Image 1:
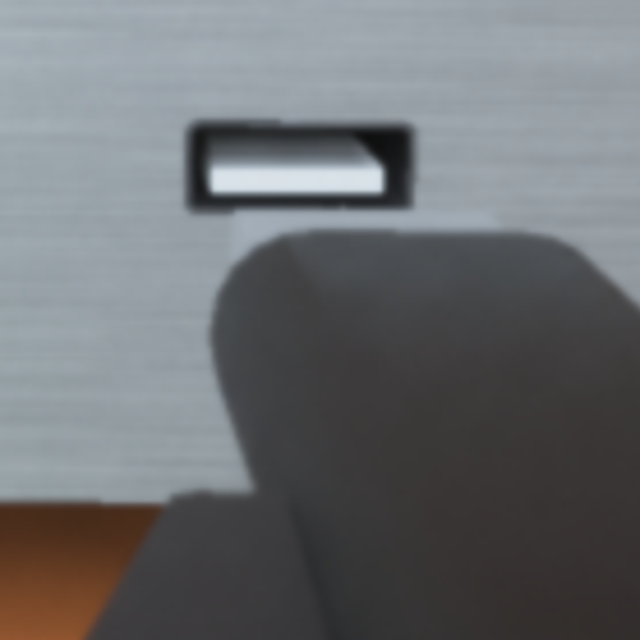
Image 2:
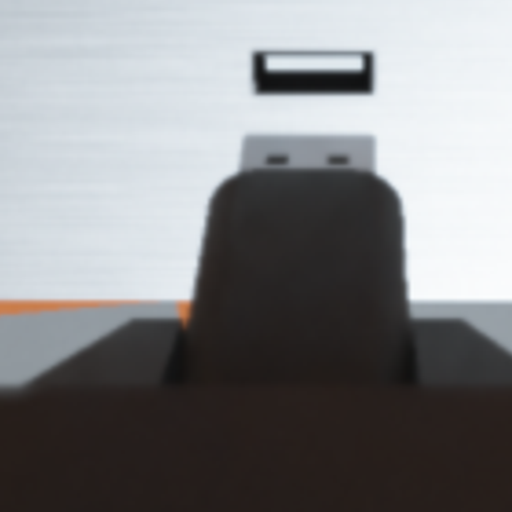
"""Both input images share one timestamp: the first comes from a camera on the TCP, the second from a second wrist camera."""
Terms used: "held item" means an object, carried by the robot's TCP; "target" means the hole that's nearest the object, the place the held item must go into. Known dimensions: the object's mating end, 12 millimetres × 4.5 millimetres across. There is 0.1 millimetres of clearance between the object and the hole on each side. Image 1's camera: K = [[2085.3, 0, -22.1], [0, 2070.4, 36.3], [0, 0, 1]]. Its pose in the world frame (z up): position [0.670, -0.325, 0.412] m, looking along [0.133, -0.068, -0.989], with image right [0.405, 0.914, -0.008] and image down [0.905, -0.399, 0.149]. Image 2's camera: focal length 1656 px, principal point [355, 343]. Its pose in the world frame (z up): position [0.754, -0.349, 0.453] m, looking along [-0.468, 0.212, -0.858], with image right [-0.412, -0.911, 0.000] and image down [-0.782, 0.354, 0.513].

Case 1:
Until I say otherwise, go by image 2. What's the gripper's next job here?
It's lined up and straight, so slide it straight in.

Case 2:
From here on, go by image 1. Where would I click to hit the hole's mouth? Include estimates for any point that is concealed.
[299, 168]

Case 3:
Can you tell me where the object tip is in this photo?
[359, 255]

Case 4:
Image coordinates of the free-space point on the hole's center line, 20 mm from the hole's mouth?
[361, 257]

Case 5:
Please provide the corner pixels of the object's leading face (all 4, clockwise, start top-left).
[232, 208], [490, 210], [485, 303], [230, 300]

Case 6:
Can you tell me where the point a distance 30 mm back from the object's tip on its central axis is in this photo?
[518, 493]

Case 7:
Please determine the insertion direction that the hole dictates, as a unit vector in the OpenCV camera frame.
[0.01, -0.15, 0.99]

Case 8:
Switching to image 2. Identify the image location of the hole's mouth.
[313, 73]

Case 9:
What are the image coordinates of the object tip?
[309, 156]

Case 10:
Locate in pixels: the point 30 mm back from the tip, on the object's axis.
[299, 320]

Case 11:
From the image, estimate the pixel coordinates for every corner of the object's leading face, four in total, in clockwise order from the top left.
[242, 133], [376, 133], [376, 179], [243, 179]

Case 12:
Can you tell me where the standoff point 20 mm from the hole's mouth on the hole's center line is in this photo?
[308, 156]

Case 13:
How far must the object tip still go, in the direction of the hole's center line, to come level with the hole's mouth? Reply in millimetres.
19.8 mm

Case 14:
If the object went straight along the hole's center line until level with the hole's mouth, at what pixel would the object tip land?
[314, 74]

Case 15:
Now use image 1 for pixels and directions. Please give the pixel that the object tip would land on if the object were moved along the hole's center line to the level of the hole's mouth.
[298, 167]

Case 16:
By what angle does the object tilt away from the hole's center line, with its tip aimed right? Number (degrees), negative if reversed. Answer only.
0

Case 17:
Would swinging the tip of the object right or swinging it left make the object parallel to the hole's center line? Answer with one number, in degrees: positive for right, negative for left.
0
